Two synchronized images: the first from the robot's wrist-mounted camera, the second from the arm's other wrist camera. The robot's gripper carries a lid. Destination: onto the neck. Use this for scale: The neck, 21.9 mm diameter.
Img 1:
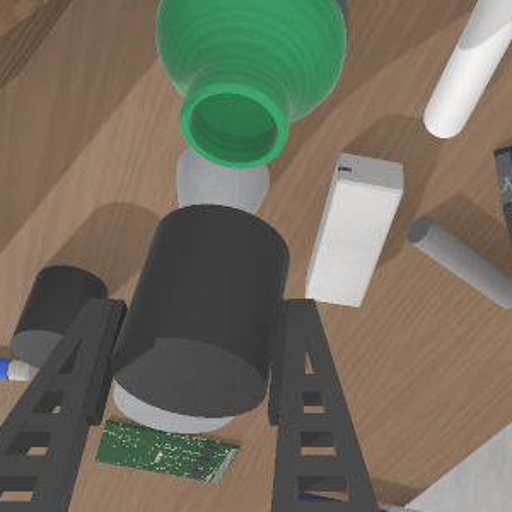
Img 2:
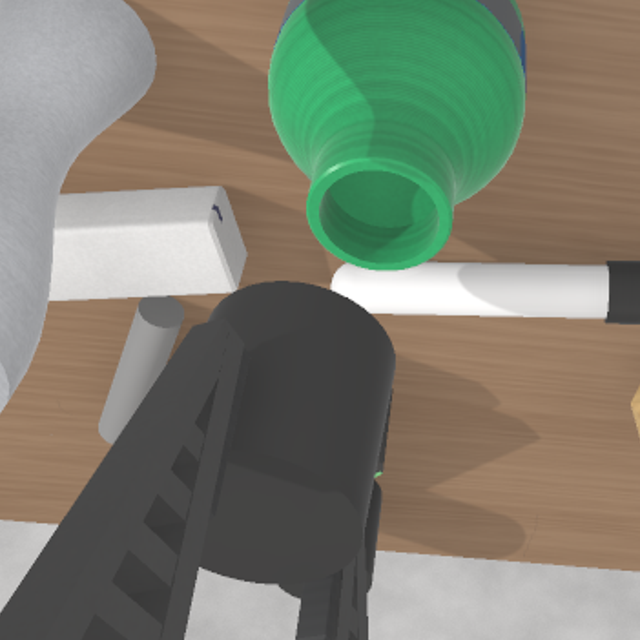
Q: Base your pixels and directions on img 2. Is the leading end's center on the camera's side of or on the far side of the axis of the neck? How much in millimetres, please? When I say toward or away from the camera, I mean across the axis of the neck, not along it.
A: 4.6 mm to the far side
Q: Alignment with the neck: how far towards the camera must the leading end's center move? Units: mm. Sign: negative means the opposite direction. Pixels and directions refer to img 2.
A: 4.6
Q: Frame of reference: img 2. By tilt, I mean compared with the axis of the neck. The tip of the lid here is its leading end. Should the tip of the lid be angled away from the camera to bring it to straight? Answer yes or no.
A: no
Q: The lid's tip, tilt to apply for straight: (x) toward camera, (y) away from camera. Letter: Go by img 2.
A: x
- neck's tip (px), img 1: (233, 129)
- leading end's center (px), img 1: (222, 250)
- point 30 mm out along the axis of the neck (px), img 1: (210, 238)
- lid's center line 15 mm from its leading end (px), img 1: (206, 315)
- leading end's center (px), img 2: (301, 352)
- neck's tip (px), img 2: (379, 218)
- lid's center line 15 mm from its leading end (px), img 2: (277, 436)
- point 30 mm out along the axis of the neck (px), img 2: (356, 367)
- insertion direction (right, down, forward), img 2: [0.02, -0.73, 0.68]
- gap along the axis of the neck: 24.9 mm
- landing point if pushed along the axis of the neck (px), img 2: (326, 232)
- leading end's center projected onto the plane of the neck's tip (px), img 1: (239, 162)
